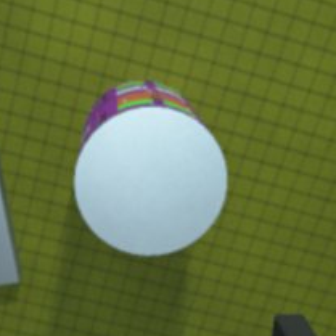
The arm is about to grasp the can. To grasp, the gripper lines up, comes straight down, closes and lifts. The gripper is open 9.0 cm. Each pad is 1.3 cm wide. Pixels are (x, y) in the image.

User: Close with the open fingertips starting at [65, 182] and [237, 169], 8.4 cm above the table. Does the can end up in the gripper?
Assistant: Yes.
